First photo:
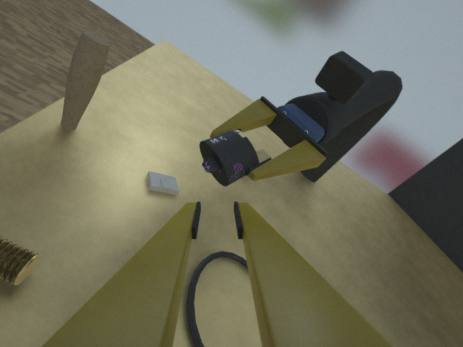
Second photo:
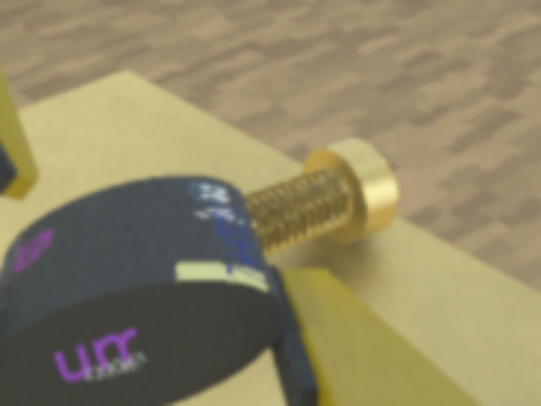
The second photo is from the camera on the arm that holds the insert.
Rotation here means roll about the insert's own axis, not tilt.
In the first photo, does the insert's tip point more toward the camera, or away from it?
toward

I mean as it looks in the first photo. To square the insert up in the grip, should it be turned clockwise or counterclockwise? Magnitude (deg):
17 deg counterclockwise

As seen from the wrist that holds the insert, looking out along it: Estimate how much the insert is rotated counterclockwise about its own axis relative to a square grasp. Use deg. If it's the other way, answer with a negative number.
+17

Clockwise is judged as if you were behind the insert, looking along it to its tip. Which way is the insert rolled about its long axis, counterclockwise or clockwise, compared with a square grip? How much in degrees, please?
17 deg counterclockwise

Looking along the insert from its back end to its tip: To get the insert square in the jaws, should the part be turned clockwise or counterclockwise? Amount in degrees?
17 deg clockwise
